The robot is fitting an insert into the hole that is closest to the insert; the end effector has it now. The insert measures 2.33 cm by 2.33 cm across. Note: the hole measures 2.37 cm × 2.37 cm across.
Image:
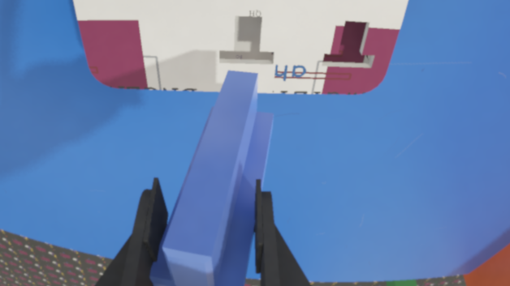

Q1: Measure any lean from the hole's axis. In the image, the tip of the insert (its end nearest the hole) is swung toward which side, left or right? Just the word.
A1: right
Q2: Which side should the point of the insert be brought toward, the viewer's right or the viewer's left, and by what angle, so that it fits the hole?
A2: The viewer's left, 10°
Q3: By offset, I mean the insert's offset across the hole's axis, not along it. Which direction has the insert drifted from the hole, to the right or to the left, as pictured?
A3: It has drifted to the left.
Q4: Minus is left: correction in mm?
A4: 2.0 mm
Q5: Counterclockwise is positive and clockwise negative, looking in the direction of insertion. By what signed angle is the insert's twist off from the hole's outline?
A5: +2°
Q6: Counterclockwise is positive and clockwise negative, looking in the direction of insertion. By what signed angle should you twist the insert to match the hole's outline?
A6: -2°
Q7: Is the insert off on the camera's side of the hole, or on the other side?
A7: the other side
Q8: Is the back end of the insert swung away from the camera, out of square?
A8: No
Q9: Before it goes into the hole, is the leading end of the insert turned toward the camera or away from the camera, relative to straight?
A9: away
